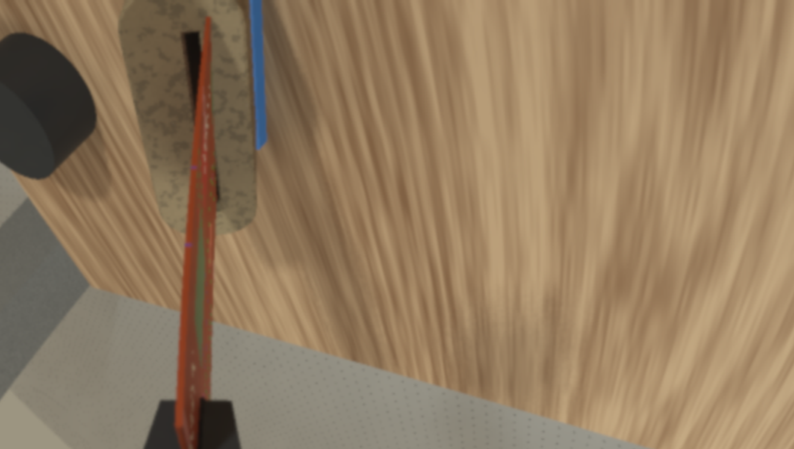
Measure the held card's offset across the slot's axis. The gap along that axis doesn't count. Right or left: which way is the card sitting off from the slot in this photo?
right
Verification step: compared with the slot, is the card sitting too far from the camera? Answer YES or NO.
NO
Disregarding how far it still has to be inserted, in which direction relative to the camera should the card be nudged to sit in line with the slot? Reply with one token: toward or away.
away
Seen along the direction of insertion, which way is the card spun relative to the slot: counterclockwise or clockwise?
It's spun clockwise.
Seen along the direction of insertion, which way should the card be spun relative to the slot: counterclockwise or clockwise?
It should be spun counterclockwise.
